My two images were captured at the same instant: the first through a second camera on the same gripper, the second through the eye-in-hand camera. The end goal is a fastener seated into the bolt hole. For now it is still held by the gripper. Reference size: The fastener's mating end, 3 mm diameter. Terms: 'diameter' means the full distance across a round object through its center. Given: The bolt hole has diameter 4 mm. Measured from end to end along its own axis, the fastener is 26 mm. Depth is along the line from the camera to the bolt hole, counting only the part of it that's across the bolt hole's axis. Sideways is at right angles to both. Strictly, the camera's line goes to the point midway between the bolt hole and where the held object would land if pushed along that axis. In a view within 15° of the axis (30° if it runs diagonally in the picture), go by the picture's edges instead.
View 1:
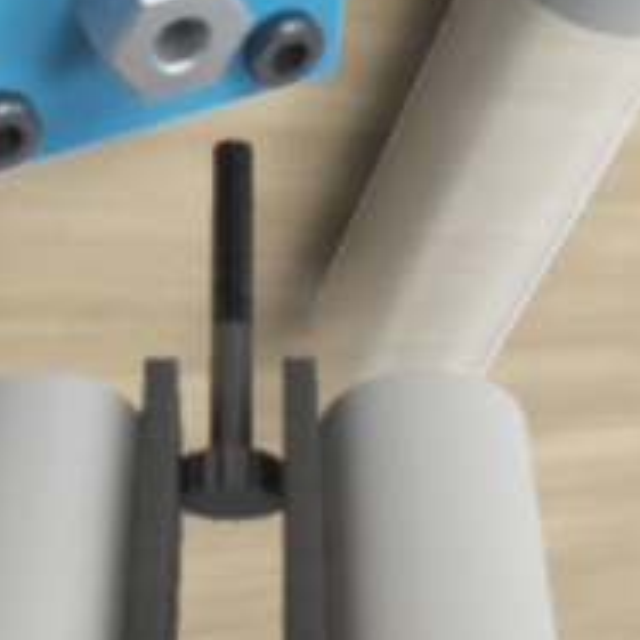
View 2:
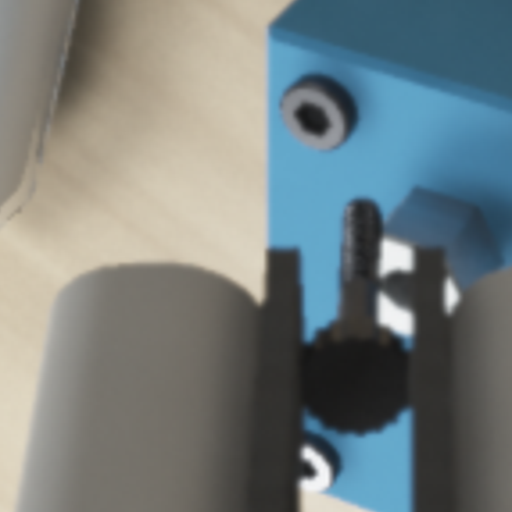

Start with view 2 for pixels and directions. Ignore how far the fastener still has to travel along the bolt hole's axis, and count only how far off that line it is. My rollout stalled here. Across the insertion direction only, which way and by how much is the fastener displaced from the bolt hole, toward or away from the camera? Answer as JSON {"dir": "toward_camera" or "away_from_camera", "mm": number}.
{"dir": "toward_camera", "mm": 6.2}
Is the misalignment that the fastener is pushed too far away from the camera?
No
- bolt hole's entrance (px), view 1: (181,44)
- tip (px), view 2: (362,214)
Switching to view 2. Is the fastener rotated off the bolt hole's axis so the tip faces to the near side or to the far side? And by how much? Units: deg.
24.2° to the far side
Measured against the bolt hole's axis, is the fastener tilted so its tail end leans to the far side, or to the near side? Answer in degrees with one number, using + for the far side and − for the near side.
-24.2
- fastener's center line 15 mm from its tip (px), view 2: (359,304)
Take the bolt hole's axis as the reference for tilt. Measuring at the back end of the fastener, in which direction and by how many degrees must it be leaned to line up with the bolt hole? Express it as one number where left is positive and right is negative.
+14.9°
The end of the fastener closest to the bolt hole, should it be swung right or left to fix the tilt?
It should be swung right.
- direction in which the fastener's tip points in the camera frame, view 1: [0.00, -0.93, 0.36]
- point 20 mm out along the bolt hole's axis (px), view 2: (285,453)
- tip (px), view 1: (233,147)
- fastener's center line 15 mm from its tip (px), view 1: (231,344)
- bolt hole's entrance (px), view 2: (406,291)
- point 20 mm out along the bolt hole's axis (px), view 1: (316,257)
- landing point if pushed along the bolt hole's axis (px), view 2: (377,195)
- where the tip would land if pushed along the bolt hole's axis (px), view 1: (218,123)
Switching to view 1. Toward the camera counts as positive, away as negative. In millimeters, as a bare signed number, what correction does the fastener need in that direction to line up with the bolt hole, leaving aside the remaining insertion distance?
8.8
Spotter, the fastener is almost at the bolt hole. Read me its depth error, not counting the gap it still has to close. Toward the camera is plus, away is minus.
-8.8 mm
